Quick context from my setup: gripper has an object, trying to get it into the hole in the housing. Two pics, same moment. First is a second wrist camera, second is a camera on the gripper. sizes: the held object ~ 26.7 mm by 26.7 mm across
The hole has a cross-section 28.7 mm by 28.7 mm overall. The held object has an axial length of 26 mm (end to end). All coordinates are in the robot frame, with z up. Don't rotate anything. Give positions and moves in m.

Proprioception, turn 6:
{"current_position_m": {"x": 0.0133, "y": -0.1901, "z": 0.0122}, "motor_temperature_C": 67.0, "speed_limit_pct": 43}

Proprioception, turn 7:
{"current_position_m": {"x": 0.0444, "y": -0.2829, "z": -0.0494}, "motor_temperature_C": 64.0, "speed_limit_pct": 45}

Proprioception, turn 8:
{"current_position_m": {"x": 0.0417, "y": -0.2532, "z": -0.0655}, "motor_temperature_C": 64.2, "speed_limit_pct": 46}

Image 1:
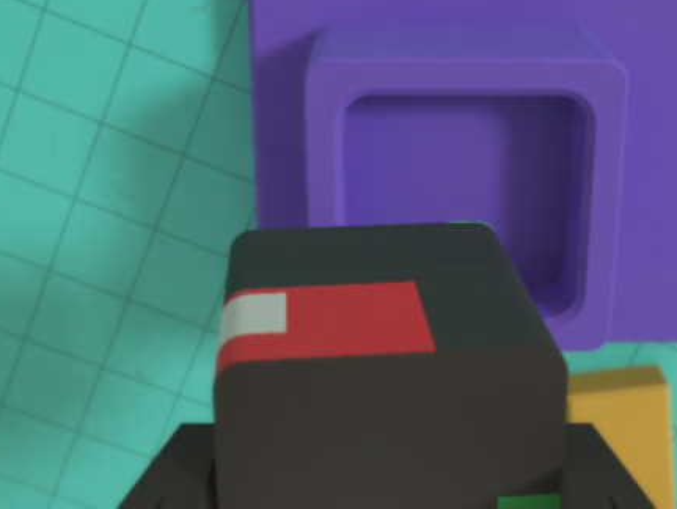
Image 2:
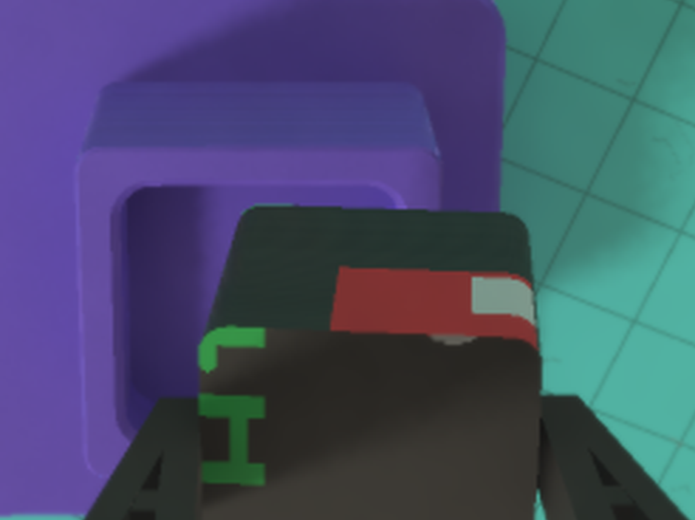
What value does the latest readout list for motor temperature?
64.2 C
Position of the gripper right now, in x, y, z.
{"x": 0.0417, "y": -0.2532, "z": -0.0655}
